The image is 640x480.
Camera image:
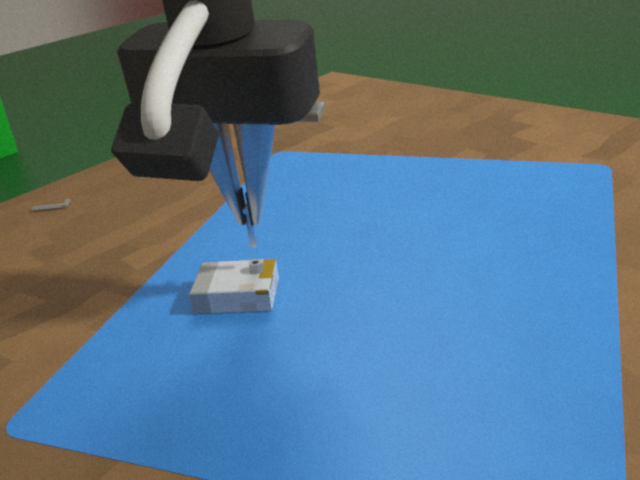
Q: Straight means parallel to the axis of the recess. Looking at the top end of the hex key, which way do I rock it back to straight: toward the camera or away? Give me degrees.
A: Away from the camera, 6.3°

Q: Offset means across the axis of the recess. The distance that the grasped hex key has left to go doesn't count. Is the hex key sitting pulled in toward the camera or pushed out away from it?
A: Pushed out away from the camera, 4.3 mm.

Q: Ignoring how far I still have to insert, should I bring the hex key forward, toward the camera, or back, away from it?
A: I should bring it forward.

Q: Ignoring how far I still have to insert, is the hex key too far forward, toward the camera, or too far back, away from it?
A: It's too far back.
